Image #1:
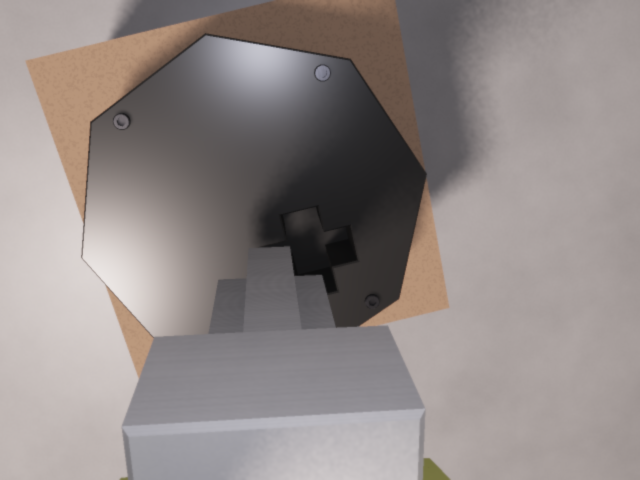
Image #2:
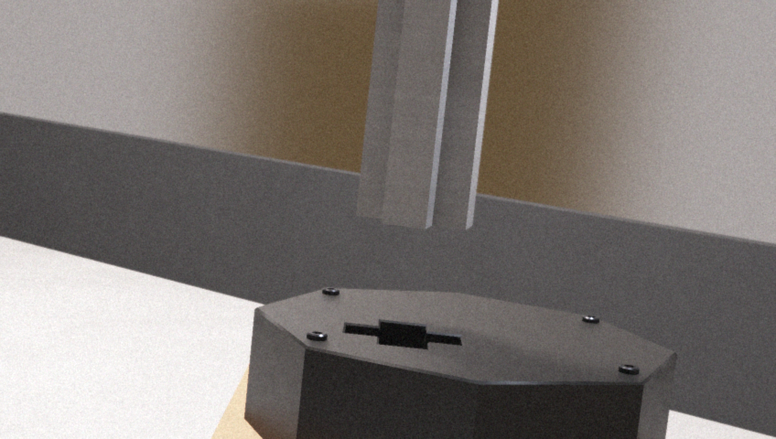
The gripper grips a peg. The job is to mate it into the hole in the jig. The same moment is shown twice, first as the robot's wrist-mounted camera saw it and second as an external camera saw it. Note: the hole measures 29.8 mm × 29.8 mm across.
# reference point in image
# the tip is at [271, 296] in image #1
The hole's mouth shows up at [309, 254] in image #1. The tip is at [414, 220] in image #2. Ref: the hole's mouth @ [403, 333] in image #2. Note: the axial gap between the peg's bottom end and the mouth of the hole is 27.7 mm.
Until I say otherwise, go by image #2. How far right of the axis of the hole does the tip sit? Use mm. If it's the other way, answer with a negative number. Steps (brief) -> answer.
Tip at [414, 220], hole at [403, 333]
Gap along the axis ≈ 27.7 mm
Pushed straight in, it lands at [403, 323]
Its miss has a component of 1.4 px left
Scale that way ≈ 3.84 px/mm
Offset = 1.4 / 3.84 = 0.4 mm
Answer: -0.4
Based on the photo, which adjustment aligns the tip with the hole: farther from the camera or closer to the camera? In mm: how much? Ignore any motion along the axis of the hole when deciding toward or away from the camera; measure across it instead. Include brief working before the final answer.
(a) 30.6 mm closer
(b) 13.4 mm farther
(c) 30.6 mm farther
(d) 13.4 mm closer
Image #2: tip at [414, 220], hole at [403, 333]
Image #1: tip at [271, 296], hole at [309, 254]
Let g be the gap along the axis, d the offset away from image #2's camera, and s the offset to the right in image #2
s ≈ -0.4 mm
In image #2 it looks 29.8 mm out along the axis: 0.98 g + 0.21 d = 29.8
In image #1 it looks -13.4 mm across the axis (right is positive): -1.0 d + 0.01 s = -13.4
Solving: g = 27.5 mm, d = 13.4 mm
Answer: d
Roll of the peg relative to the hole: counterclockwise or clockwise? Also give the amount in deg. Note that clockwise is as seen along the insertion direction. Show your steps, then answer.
Across its tip, its midline runs from [361, 213] to [469, 227]
Matched to the hole, that would run from [359, 214] to [469, 226]
So it's rolled about 12° clockwise
Answer: Clockwise, 12 degrees
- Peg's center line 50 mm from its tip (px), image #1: [274, 385]
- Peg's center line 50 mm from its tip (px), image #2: [435, 29]
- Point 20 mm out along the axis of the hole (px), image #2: [411, 256]
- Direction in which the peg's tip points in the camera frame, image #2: [-0.11, 0.99, 0.12]
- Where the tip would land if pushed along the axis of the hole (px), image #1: [269, 264]
